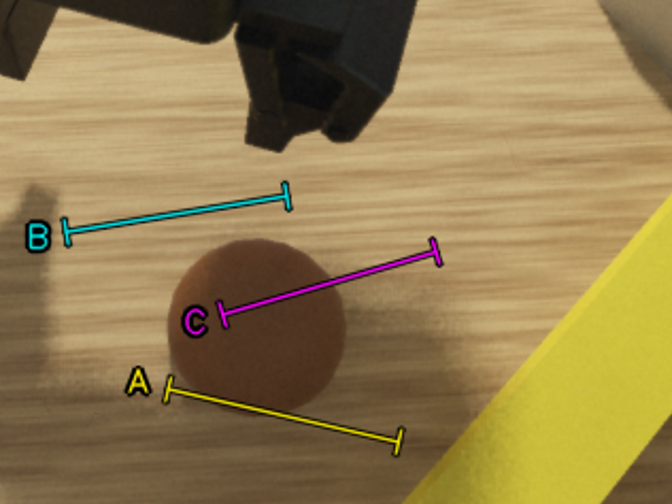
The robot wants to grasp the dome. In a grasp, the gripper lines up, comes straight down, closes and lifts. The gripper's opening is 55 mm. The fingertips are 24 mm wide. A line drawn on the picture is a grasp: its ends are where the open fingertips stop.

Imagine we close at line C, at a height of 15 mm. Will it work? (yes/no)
no
